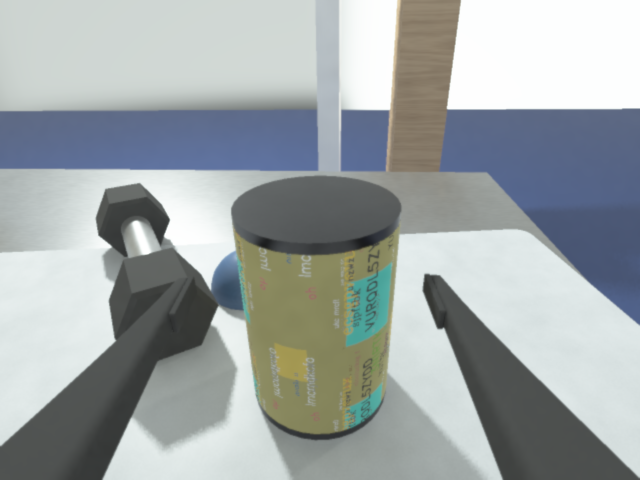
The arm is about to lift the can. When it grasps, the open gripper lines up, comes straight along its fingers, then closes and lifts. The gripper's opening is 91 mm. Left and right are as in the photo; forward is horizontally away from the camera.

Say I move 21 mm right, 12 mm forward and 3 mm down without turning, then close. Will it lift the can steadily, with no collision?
No

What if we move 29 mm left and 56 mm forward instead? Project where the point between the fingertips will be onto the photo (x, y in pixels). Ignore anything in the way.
(256, 223)
